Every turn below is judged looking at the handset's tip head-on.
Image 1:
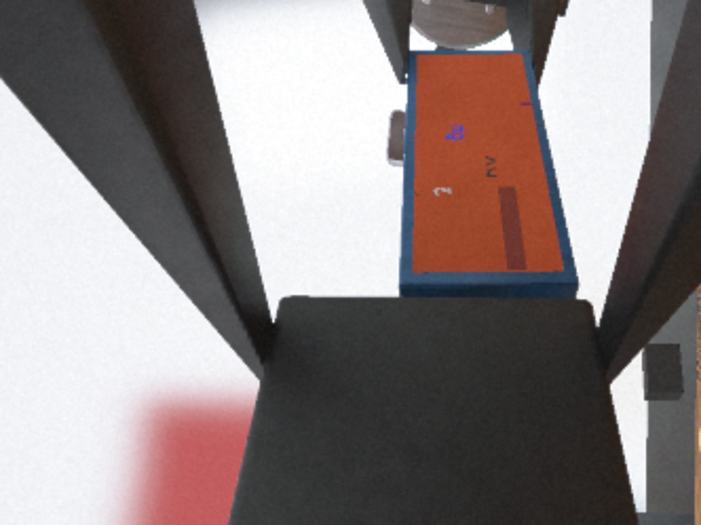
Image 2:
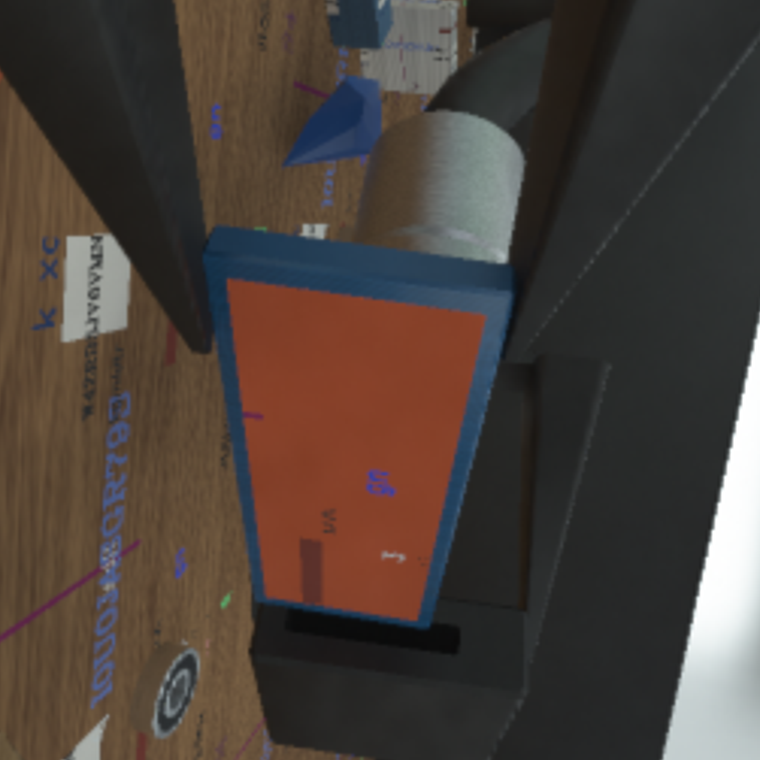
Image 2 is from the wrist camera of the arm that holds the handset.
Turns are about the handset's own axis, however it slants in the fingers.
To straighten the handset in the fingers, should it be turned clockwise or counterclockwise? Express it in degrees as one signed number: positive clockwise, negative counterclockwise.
8

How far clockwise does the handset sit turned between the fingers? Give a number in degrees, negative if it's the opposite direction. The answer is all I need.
-8

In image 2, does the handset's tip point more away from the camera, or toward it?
Away
